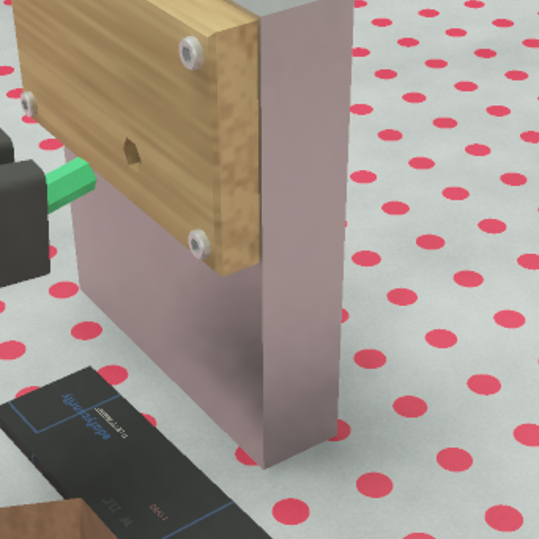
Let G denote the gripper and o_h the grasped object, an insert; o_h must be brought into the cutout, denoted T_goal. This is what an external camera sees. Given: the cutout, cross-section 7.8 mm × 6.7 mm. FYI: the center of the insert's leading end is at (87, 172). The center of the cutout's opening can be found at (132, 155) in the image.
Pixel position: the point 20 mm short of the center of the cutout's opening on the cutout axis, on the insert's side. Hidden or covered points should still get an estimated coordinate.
(47, 182)
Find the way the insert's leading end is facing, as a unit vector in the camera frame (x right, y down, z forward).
[0.77, -0.50, 0.41]
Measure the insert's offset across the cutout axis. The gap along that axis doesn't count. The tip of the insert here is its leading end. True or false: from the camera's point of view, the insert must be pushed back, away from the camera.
True
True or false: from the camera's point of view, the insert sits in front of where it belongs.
True
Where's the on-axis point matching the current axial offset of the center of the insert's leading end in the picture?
(79, 172)
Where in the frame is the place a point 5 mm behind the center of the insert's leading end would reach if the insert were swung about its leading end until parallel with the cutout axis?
(65, 179)
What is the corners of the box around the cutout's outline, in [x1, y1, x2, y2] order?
[123, 138, 140, 171]
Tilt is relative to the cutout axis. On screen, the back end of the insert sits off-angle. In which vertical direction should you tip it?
Up
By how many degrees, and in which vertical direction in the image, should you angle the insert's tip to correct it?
9° down
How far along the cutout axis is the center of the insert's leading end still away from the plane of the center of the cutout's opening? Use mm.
13 mm
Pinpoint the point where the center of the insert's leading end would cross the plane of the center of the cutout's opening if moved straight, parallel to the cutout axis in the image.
(140, 155)
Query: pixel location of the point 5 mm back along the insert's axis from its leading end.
(67, 183)
